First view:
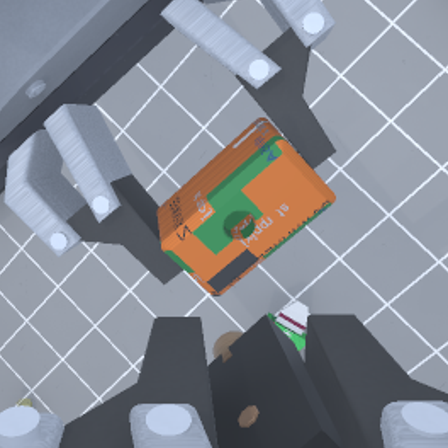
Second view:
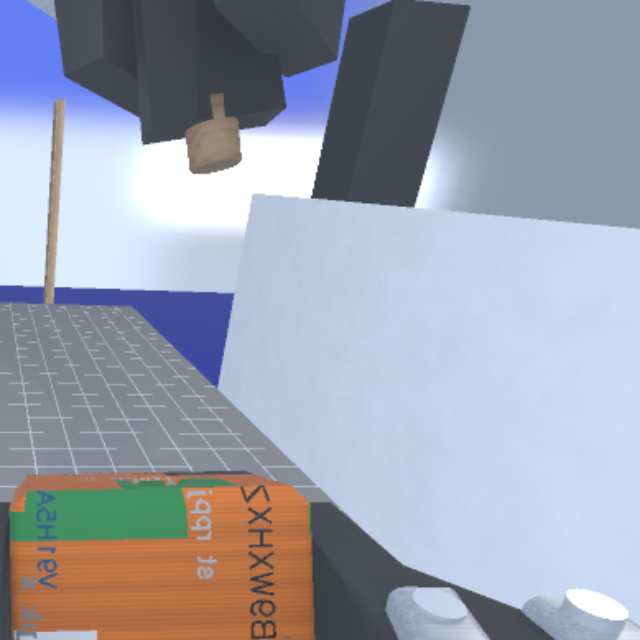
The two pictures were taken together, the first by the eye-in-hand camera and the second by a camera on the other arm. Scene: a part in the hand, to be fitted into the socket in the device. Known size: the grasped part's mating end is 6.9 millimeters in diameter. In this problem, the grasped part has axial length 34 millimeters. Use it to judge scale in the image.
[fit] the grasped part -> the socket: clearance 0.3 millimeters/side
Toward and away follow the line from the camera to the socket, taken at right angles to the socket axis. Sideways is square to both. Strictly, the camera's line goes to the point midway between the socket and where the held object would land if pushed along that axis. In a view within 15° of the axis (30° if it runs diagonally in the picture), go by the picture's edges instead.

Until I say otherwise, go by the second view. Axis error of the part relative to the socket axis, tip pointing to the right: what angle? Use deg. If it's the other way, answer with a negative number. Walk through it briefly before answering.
Tip at [215, 167]
20 mm back along its center line: [198, 12]
If it were straight, that would be at [211, 23]
The difference has a component of 14.3 px to the left
At about 7.86 px/mm, that's 14.3 / 7.86 = 1.8 mm
Its back end leans asin(1.8 / 20) = 5° that way, so its tip points to the right
So: 5
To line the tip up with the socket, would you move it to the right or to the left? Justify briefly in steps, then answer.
Tip at [215, 167], socket at [157, 480]
Gap along the axis ≈ 43.2 mm
Pushed straight in, it lands at [224, 484]
Its miss has a component of 66.8 px to the right
Scale that way ≈ 7.46 px/mm
Offset = 66.8 / 7.46 = 9.0 mm
So: Left
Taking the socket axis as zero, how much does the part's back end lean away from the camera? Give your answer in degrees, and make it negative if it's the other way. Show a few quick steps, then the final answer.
Tip at [215, 167]
20 mm back along its center line: [198, 12]
If it were straight, that would be at [211, 23]
The difference has a component of 16.5 px nearer to the camera
At about 4.91 px/mm, that's 16.5 / 4.91 = 3.4 mm
Its back end leans asin(3.4 / 20) = 10° that way, so its tip points further from the camera
So: -10
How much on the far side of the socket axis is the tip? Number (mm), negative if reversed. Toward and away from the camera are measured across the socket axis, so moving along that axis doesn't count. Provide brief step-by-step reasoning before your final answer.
The second view: tip at [215, 167], socket at [157, 480]
The first view: tip at [233, 349], socket at [240, 226]
Let g be the gap along the axis, d the offset away from the second view's camera, and s the offset to the right in the second view
s ≈ 9.0 mm
In the second view it looks 42.4 mm out along the axis: 0.99 g + 0.13 d - 0.01 s = 42.4
In the first view it looks 18.6 mm out along the axis: 0.46 g + 0.88 d + 0.08 s = 18.6
Solving: g = 43.2 mm, d = -2.3 mm
So: -2.3
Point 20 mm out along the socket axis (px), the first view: [257, 268]
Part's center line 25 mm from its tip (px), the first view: [267, 438]
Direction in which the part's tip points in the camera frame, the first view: [-0.01, -0.20, 0.98]
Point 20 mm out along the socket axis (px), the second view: [154, 341]
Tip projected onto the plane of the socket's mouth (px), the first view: [202, 236]
